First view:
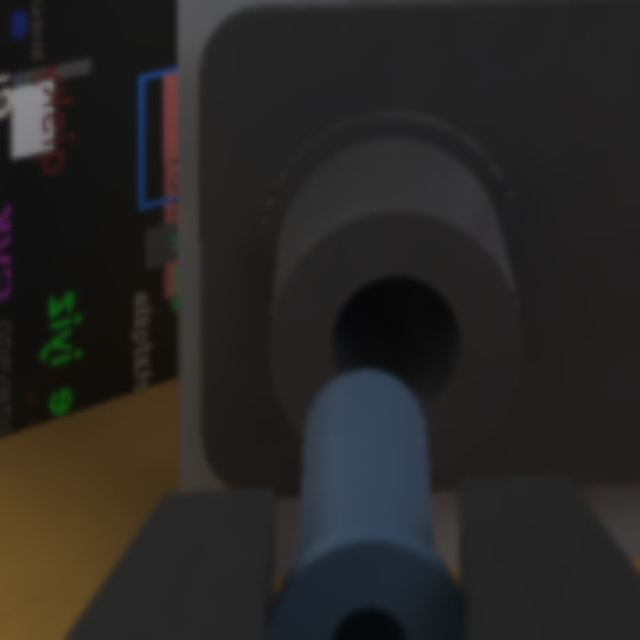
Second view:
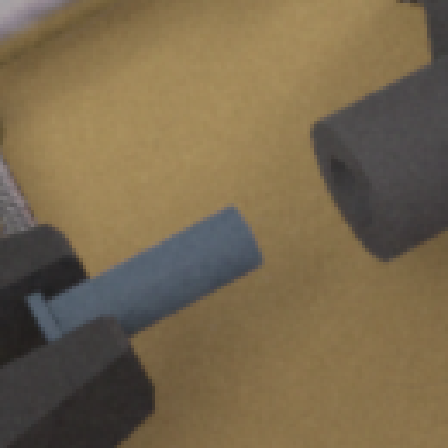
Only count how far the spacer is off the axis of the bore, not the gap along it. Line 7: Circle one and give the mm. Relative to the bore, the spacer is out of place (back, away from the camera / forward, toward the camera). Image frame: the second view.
Back, away from the camera, 3 mm
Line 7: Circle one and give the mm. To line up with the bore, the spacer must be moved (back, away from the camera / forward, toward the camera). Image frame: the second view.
Forward, toward the camera, 3 mm
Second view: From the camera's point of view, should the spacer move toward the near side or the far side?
Toward the near side.
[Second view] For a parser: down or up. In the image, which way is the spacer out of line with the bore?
up
